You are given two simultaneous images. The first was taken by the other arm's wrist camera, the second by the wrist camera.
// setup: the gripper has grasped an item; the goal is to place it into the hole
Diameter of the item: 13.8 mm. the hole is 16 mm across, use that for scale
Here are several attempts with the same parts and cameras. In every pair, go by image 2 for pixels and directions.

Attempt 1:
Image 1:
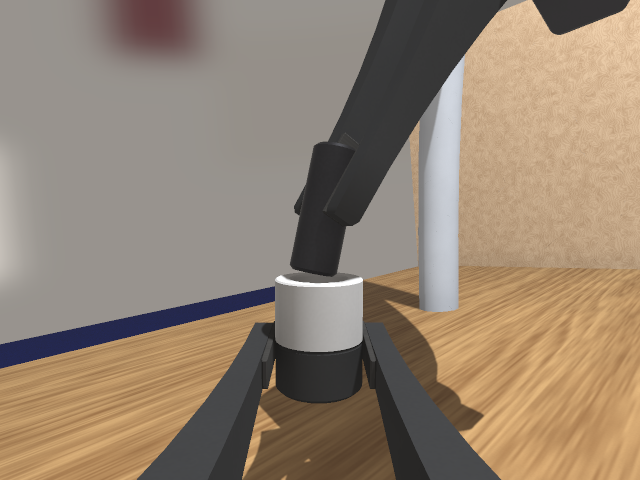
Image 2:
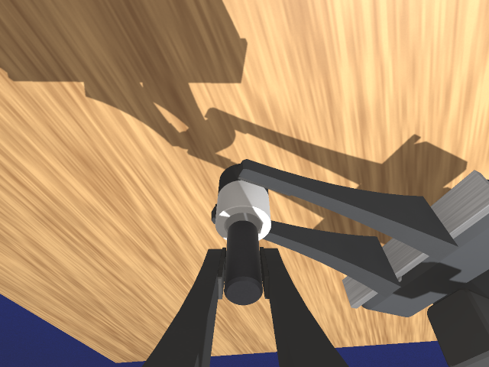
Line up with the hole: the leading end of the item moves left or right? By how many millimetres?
Right, 0.2 mm
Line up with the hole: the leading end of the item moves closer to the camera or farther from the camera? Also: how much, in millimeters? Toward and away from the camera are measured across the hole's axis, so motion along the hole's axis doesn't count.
Closer, 1.9 mm
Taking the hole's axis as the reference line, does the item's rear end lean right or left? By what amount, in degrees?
Right, 1°
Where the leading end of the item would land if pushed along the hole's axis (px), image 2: [242, 229]
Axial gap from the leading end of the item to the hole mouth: 1.7 mm

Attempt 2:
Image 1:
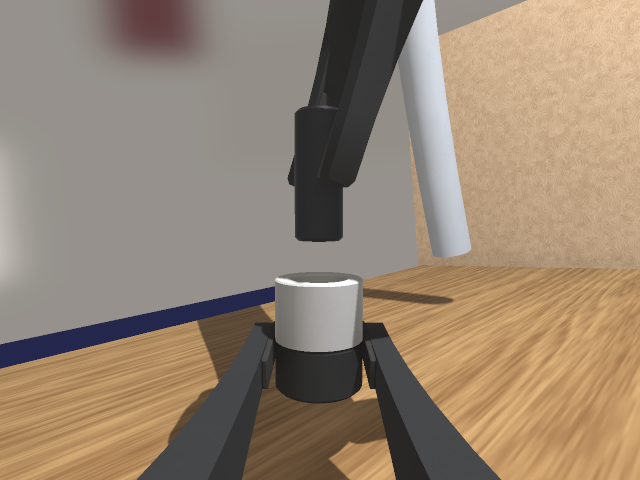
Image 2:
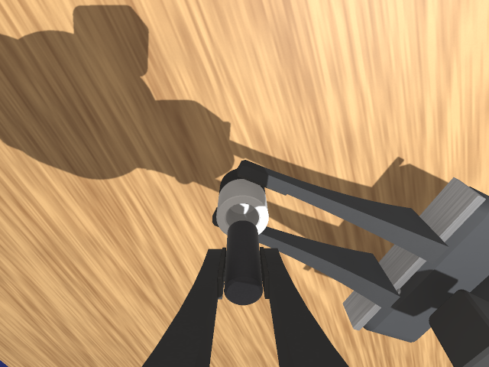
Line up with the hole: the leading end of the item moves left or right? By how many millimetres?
0.0 mm
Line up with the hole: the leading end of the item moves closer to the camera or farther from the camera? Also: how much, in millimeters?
0.0 mm
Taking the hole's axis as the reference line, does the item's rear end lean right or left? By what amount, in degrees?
0°
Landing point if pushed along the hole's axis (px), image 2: [242, 218]
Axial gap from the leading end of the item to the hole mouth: 10.8 mm

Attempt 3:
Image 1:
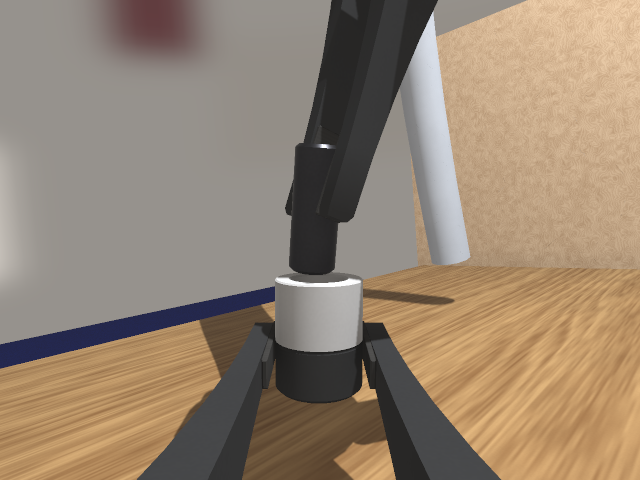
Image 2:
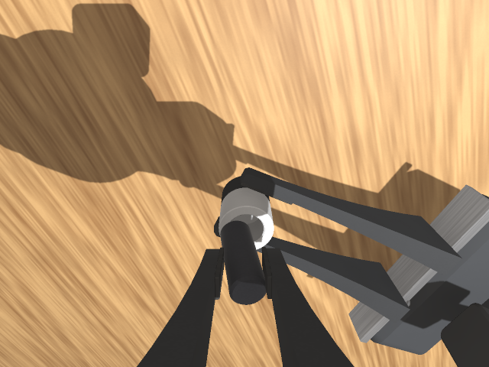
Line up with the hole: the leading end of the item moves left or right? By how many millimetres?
Right, 5.1 mm
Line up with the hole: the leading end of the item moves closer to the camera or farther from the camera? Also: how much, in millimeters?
Farther, 0.1 mm
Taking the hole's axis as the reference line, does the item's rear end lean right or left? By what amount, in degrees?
Right, 8°
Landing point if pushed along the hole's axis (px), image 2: [235, 229]
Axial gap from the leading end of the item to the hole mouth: 1.8 mm
